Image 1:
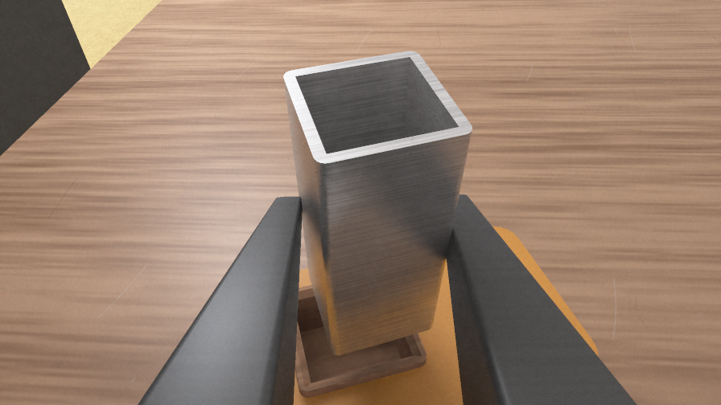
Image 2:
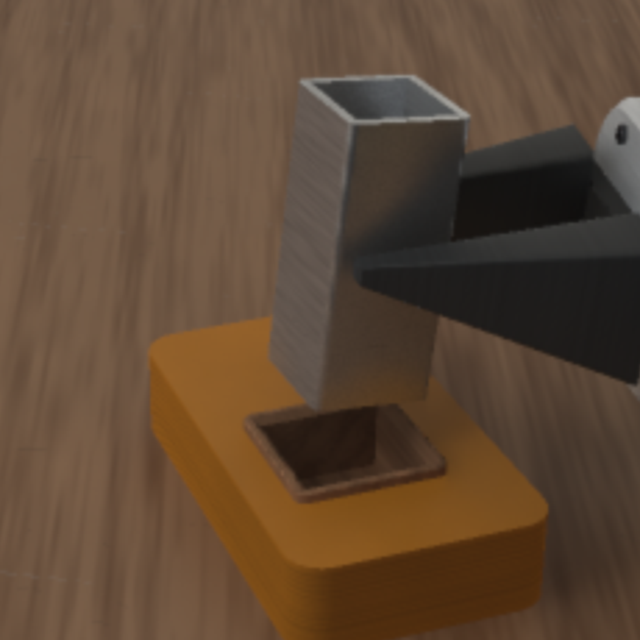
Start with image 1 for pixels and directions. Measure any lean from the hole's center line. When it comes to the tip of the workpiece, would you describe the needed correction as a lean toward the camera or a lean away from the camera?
Toward
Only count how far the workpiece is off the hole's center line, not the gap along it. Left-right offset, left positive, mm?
-6.4 mm
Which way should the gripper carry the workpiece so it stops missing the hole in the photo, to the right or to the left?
It should carry it to the left.
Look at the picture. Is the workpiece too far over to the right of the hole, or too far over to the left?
right
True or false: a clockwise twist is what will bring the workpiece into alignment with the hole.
True
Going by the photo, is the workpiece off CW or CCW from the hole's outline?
It's off 2° CCW.
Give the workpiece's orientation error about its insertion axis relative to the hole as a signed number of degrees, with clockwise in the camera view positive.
-2°
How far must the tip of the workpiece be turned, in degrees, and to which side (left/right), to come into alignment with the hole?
2 degrees, right
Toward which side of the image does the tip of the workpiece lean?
Left
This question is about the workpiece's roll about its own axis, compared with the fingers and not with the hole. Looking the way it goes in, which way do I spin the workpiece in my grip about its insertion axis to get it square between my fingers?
Clockwise
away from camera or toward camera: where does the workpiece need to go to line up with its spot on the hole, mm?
away from camera, 1.5 mm
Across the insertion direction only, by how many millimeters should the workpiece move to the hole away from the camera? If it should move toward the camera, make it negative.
+1.5 mm
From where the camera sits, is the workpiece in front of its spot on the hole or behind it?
in front
